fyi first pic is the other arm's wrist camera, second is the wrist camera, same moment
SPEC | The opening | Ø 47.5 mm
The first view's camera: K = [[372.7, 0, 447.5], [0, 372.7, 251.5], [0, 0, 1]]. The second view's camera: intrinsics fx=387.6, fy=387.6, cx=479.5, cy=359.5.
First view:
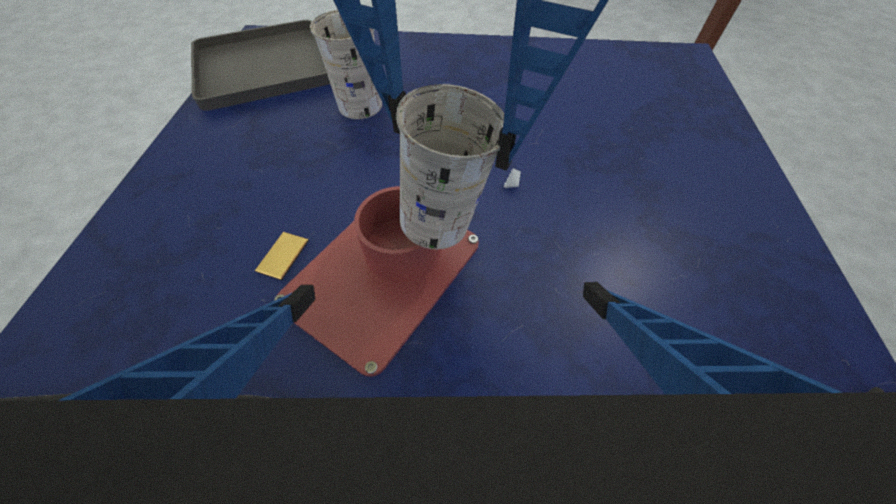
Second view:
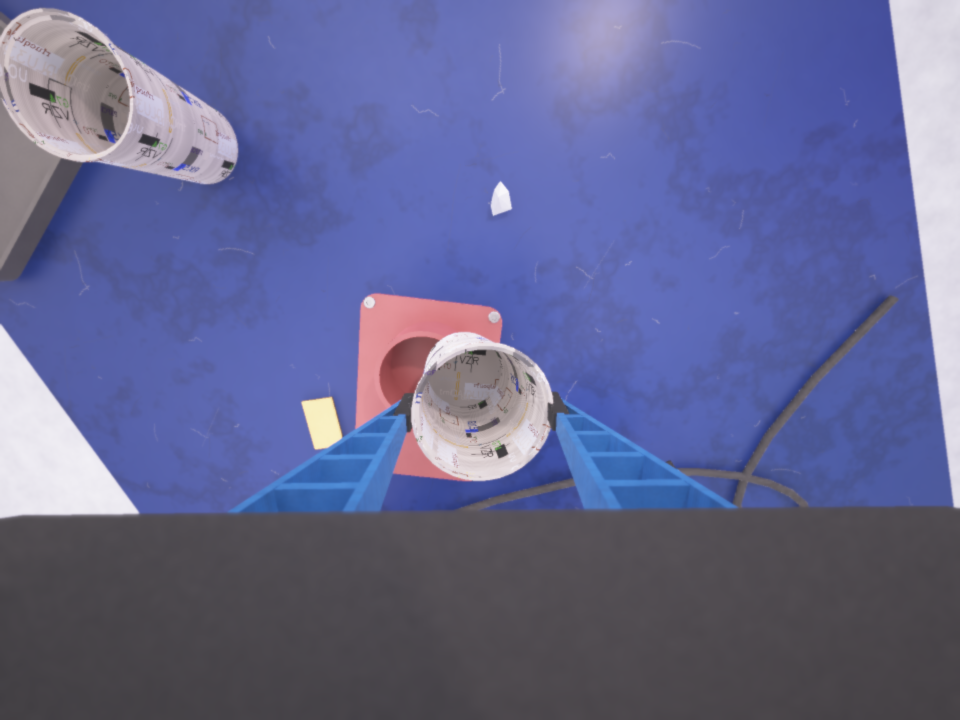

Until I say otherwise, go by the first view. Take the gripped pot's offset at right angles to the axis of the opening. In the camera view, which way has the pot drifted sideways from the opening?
To the right
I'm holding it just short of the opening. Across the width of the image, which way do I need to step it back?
To the left.
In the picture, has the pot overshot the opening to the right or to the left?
It has overshot to the right.
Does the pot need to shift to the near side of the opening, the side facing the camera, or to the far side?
far
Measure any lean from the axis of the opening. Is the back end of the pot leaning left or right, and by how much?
Right, 9°
